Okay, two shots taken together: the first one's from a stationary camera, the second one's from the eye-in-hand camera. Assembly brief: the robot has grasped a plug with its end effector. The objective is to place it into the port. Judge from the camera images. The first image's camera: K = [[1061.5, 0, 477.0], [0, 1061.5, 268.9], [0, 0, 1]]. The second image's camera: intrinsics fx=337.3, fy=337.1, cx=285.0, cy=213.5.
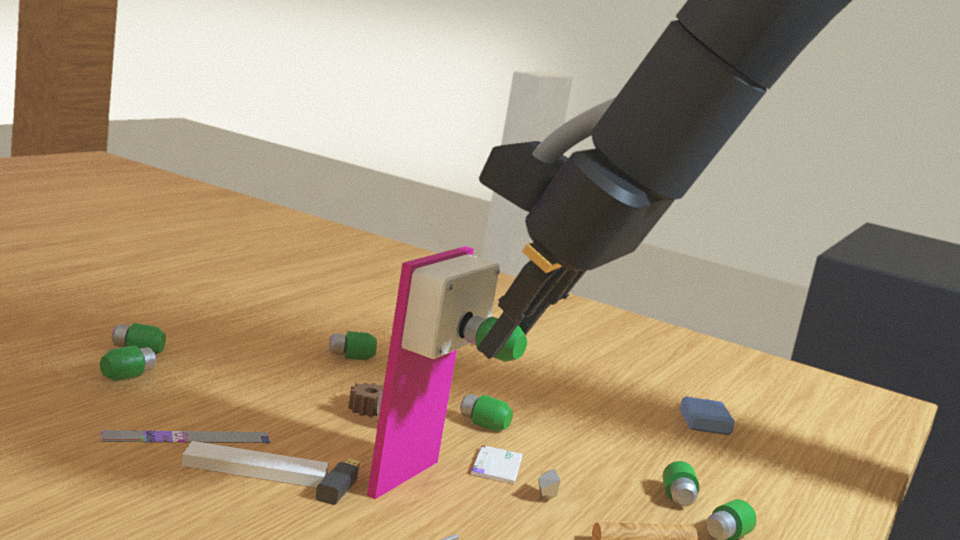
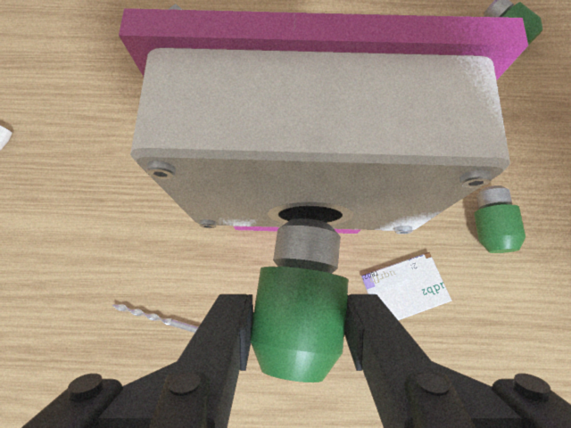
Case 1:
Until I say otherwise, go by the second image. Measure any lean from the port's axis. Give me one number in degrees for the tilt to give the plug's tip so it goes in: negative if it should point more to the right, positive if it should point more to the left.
+5.9°

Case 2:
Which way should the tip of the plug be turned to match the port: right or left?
Left

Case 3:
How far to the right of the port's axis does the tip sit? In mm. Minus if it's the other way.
0

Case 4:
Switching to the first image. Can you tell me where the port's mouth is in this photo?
[466, 325]

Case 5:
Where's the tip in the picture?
[469, 327]

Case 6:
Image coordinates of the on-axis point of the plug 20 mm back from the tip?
[494, 337]

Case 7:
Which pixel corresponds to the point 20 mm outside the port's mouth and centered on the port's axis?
[493, 334]

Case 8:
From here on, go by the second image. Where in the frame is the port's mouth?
[310, 215]

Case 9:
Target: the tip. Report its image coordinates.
[309, 225]

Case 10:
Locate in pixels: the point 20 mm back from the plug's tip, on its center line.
[301, 297]

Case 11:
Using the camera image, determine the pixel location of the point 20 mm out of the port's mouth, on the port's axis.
[309, 287]

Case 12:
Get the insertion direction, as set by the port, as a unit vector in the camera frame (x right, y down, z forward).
[0.03, -0.96, 0.28]

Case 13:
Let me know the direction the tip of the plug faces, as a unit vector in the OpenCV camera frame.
[0.13, -0.95, 0.28]

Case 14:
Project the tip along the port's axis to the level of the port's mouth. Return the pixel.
[309, 216]

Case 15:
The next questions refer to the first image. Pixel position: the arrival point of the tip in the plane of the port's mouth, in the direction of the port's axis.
[465, 326]
